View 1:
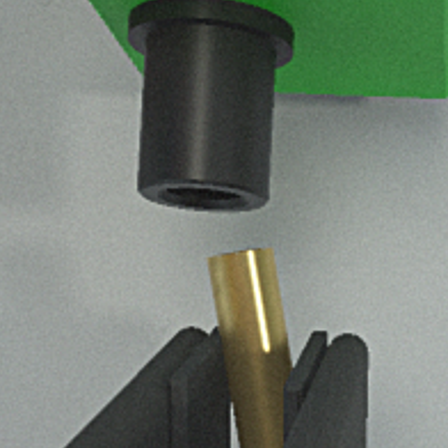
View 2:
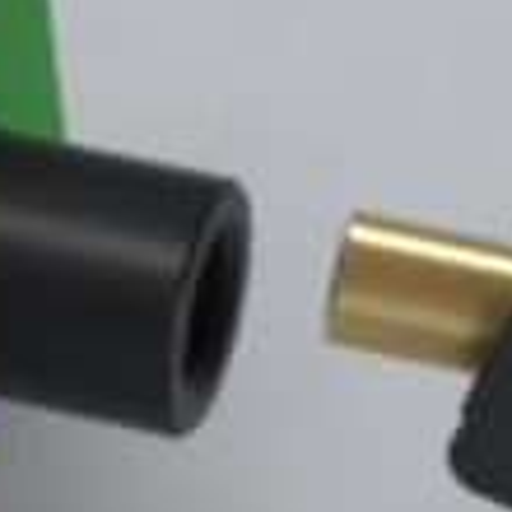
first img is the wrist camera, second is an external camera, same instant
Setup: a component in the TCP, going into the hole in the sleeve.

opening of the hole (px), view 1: [203, 198]
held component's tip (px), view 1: [239, 251]

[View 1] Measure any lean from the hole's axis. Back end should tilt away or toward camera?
toward

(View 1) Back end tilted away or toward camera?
away

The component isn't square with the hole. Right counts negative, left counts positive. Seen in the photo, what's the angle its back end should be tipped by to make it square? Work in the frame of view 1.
13°

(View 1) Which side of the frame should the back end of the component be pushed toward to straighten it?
Left
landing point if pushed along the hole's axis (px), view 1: [242, 200]
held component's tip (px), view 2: [337, 275]
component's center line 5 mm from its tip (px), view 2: [423, 294]
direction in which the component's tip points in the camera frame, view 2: [-0.97, -0.22, -0.05]

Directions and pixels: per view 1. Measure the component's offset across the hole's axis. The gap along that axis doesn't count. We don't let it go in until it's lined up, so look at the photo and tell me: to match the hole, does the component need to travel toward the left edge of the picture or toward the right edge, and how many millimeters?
Toward the left edge, 4.5 mm

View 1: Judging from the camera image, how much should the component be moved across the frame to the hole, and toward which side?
4.5 mm toward the left
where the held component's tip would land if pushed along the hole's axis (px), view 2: [237, 253]
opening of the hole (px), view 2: [212, 310]
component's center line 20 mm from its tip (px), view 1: [268, 420]

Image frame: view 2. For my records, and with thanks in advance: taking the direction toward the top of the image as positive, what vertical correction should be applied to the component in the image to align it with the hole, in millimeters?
-3.4 mm
